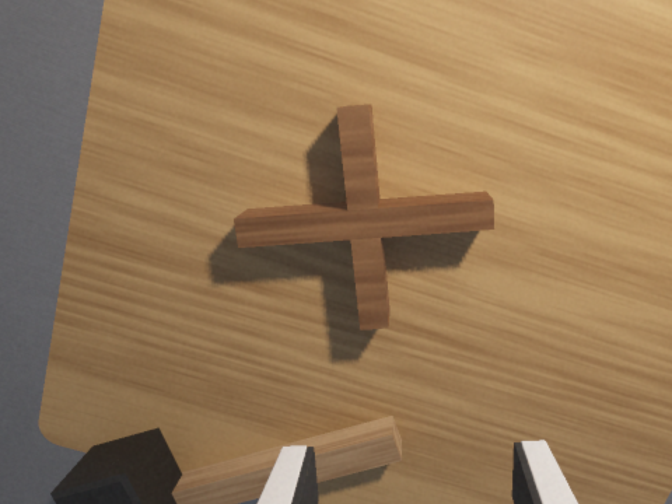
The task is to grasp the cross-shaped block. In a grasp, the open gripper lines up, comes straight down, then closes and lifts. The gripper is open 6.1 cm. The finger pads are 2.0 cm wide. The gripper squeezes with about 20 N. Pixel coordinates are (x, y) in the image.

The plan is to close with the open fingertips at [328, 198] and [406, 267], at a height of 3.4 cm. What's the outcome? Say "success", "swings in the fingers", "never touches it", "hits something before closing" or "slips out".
never touches it
